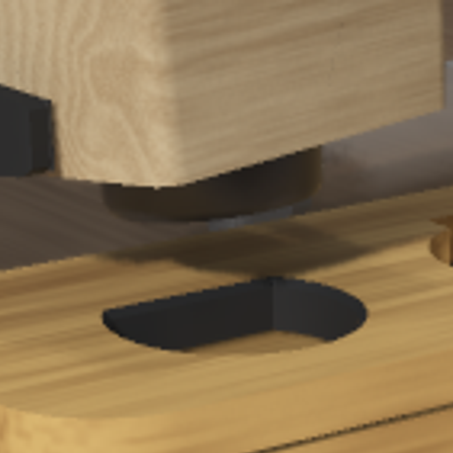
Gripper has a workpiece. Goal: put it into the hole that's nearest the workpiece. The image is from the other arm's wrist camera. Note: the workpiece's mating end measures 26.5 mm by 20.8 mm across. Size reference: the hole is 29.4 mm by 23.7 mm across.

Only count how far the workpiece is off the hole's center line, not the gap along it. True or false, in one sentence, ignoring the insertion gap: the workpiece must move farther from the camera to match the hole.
False, it must not move farther from the camera.
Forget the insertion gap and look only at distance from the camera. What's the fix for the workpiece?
Move it toward the camera.
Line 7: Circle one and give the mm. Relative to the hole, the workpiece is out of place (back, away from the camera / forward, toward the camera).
Back, away from the camera, 8.4 mm
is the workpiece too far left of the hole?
yes
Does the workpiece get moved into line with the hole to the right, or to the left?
right
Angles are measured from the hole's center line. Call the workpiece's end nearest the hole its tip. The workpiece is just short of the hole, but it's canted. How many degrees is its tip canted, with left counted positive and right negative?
-5°
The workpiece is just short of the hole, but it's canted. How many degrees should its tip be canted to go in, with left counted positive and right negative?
+5°
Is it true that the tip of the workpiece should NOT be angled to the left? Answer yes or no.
no
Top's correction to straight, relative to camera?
3° toward the camera.
